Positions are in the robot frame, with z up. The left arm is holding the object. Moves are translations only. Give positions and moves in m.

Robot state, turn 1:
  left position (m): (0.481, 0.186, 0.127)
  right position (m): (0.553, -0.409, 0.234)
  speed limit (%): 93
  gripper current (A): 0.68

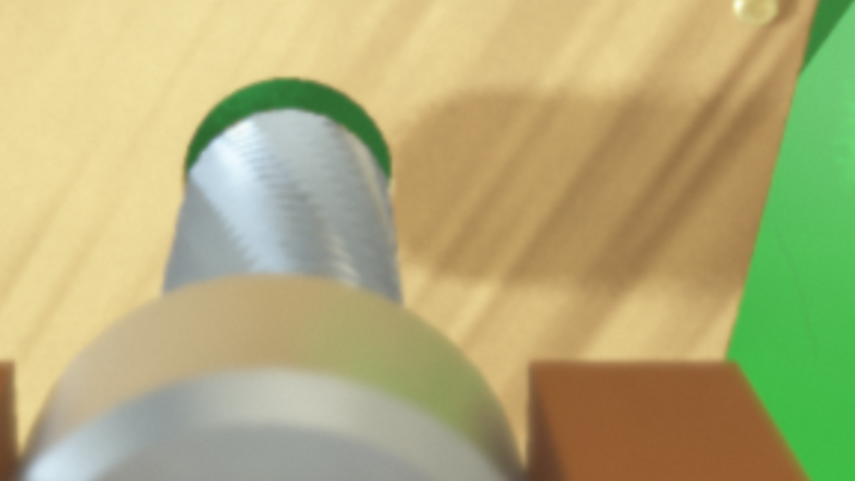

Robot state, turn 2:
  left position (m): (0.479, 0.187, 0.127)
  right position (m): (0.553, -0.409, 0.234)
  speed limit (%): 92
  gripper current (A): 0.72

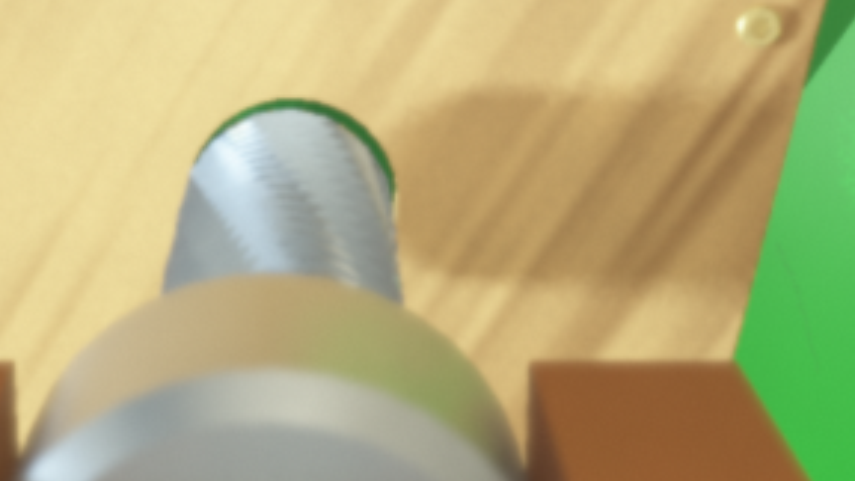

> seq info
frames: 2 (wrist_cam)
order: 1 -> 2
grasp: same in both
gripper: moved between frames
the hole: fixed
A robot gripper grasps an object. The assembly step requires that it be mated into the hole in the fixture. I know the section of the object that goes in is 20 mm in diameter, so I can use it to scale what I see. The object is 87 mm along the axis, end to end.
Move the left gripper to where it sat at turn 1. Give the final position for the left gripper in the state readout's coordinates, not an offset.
(0.481, 0.186, 0.127)
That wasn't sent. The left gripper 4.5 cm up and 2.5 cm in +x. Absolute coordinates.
(0.504, 0.187, 0.172)
